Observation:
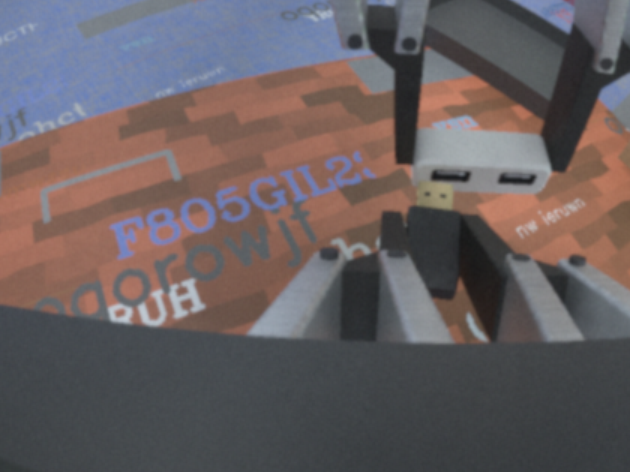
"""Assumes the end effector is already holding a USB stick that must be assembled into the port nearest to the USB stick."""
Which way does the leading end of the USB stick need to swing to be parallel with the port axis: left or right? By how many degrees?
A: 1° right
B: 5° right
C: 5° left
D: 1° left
C

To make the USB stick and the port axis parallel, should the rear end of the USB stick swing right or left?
Right

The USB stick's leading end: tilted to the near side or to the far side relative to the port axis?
Far side

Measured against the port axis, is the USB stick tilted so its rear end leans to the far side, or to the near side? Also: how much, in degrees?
3° to the near side
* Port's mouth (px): (450, 176)
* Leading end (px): (435, 185)
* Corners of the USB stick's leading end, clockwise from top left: (418, 179), (453, 184), (450, 191), (417, 187)
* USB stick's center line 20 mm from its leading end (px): (432, 234)
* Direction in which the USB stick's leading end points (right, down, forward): [0.14, -0.83, 0.54]
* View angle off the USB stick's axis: 52°

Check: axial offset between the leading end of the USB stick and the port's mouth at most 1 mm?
No
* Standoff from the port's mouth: 3.8 mm
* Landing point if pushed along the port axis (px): (434, 177)
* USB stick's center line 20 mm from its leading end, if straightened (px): (438, 235)
